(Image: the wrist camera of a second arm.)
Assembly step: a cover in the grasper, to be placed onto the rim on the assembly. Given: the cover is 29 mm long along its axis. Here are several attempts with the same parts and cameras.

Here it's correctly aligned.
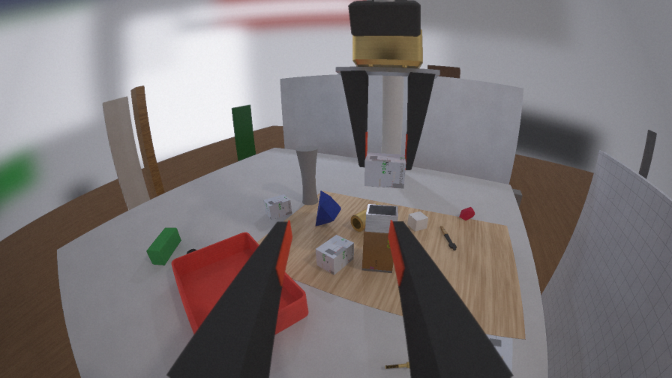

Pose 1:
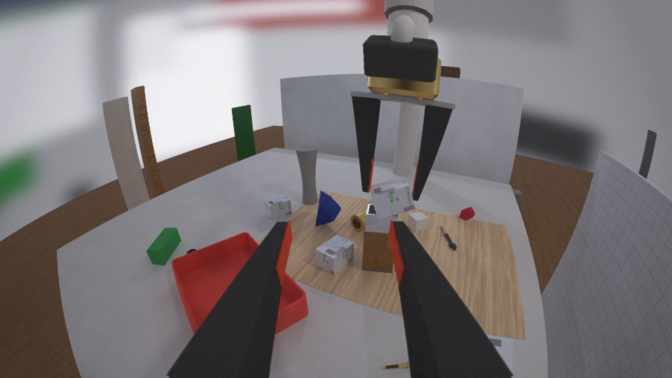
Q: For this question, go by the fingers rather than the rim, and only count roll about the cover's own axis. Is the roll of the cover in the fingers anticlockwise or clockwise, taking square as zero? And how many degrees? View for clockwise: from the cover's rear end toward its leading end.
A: 14 degrees anticlockwise

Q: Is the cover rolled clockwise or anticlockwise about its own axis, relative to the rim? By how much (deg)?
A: 9 degrees anticlockwise

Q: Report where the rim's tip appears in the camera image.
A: [382, 210]

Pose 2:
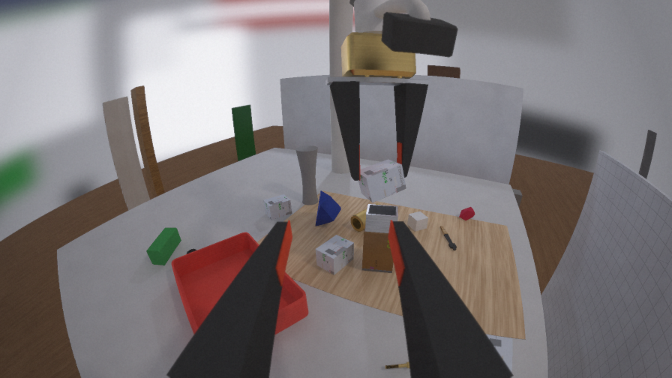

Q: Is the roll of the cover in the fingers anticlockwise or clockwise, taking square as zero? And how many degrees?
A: 9 degrees anticlockwise

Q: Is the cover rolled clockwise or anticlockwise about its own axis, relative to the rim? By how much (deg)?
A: 29 degrees anticlockwise

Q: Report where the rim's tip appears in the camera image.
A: [382, 210]

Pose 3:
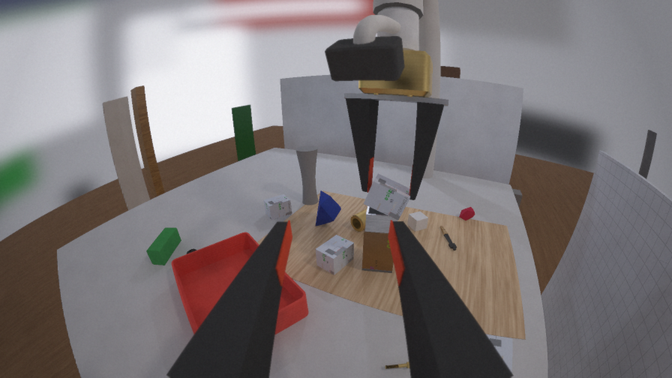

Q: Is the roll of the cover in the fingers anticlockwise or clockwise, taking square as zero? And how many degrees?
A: 7 degrees anticlockwise

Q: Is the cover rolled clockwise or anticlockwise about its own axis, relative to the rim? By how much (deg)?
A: 7 degrees clockwise

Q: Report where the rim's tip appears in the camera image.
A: [382, 210]

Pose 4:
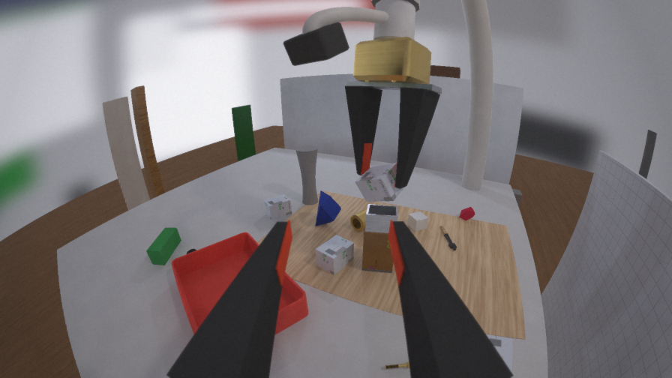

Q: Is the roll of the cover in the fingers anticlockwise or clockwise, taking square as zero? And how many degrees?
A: 4 degrees anticlockwise

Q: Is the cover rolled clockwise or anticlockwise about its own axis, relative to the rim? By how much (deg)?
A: 35 degrees clockwise

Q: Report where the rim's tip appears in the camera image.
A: [382, 210]

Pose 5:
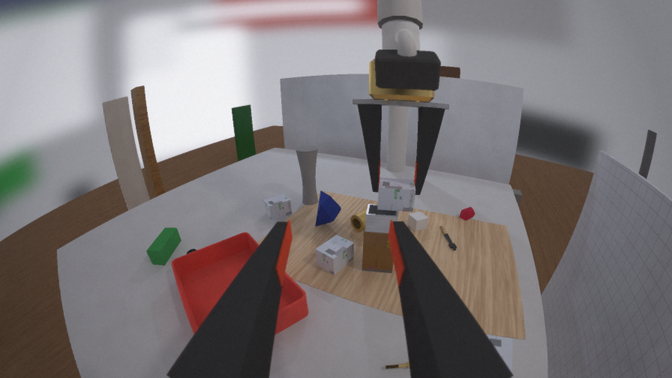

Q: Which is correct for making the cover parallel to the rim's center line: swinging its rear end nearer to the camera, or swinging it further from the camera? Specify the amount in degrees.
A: 0 degrees

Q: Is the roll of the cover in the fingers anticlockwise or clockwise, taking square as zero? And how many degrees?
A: 0 degrees

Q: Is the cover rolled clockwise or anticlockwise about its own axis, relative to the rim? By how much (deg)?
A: 0 degrees

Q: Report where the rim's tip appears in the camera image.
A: [382, 210]

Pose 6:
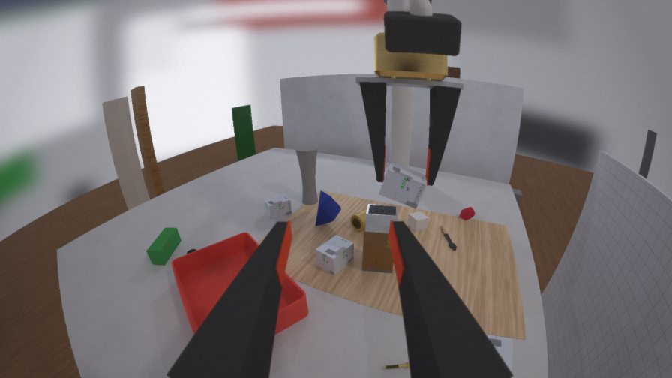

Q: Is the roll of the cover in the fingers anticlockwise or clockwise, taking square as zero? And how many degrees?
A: 7 degrees clockwise

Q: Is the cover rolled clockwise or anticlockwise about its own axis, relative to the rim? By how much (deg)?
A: 7 degrees clockwise

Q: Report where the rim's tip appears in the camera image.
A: [382, 210]

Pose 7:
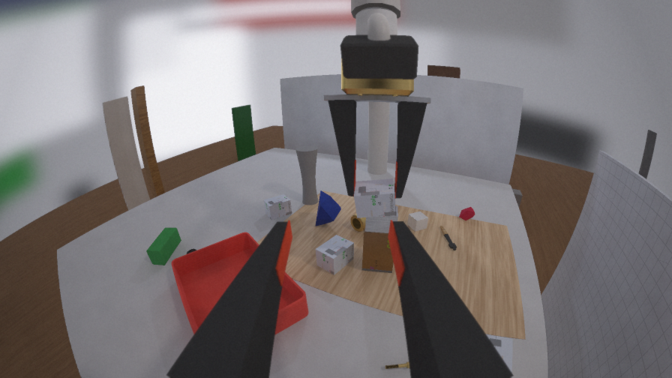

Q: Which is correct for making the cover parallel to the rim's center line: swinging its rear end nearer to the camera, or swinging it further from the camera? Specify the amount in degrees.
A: 8 degrees further

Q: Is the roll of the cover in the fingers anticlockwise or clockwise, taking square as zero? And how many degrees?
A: 0 degrees

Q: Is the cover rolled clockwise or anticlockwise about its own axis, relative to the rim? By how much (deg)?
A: 4 degrees anticlockwise

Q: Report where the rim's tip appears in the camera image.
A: [382, 210]
